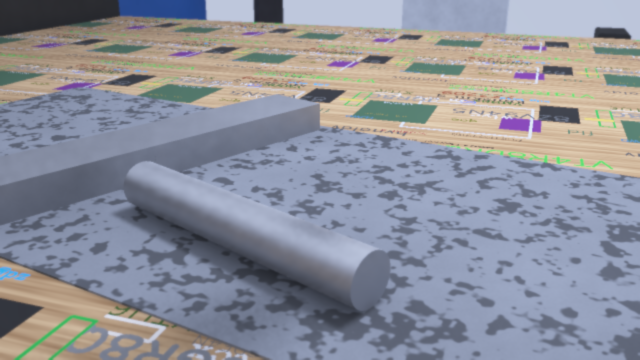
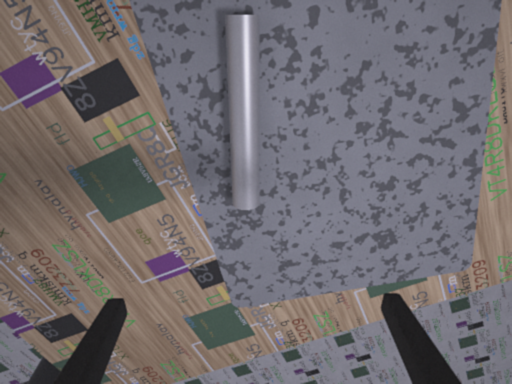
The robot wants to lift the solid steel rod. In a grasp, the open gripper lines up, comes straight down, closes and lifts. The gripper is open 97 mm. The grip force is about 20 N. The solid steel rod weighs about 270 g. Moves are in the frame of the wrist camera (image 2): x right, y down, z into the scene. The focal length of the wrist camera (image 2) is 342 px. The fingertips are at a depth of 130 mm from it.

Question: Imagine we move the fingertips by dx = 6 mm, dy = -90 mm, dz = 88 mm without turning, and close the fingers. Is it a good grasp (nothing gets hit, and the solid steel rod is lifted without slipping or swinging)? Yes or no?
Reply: Yes

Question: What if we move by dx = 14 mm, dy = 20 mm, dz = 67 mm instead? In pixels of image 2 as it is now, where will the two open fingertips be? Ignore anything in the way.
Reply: [194, 302] and [363, 299]

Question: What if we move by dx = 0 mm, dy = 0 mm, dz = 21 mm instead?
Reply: [144, 289] and [364, 285]

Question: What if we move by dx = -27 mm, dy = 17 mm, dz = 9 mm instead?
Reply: [66, 340] and [306, 335]
